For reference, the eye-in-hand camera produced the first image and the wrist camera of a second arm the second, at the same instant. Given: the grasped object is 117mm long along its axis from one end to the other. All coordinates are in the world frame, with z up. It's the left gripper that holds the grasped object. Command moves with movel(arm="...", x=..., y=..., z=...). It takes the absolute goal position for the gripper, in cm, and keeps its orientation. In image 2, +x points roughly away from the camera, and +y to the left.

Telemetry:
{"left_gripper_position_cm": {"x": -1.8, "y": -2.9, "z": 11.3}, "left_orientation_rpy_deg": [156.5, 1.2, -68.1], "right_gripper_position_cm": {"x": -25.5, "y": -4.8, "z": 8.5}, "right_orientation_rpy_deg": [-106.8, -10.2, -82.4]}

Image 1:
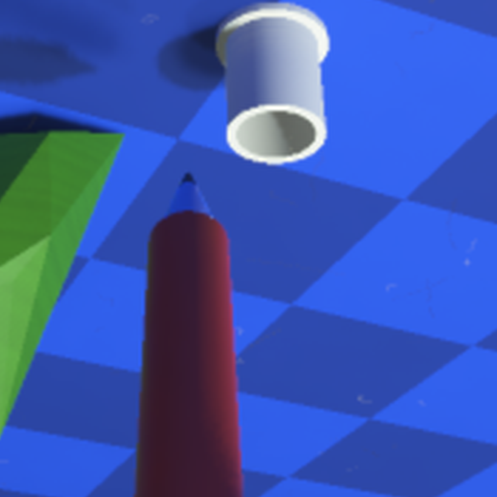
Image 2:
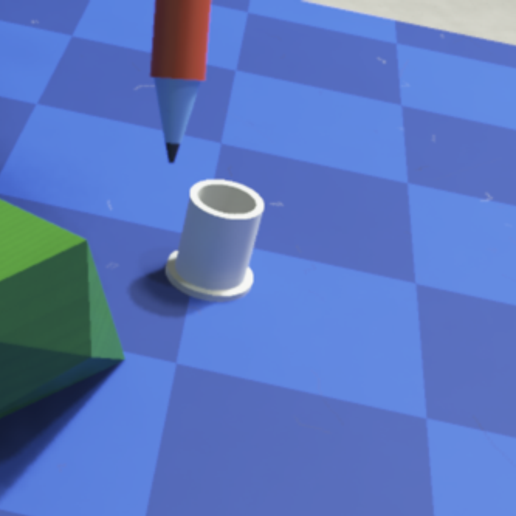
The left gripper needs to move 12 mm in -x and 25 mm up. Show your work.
Now at {"x": -1.8, "y": -2.9, "z": 11.3}
Move by {"x": -1.2, "y": 0.0, "z": 2.5}
x: -1.8 - 1.2 = -3.0
y: -2.9 + 0.0 = -2.9
z: 11.3 + 2.5 = 13.8
=> movel(arm="left", x=-3.0, y=-2.9, z=13.8)
